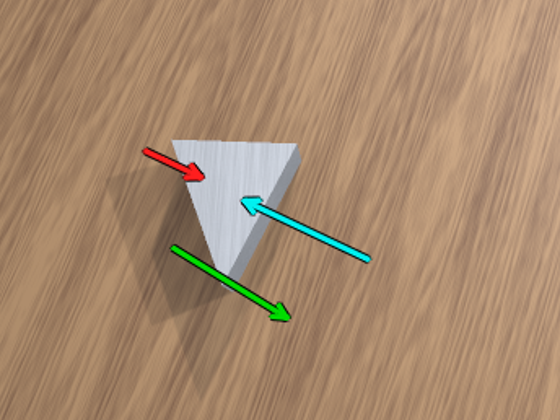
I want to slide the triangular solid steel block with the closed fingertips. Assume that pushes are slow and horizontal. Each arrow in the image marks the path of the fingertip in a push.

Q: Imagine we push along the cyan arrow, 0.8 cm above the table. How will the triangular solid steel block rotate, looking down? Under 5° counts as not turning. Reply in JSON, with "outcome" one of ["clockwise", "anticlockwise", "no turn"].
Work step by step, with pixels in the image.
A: The push goes from [367, 259] to [244, 200].
In the image, it goes mostly left.
The center of mass is at [235, 195].
The push's line passes through the center of mass.
Pushing left, through the center of mass, slides it with almost no turn.
Answer: {"outcome": "no turn"}
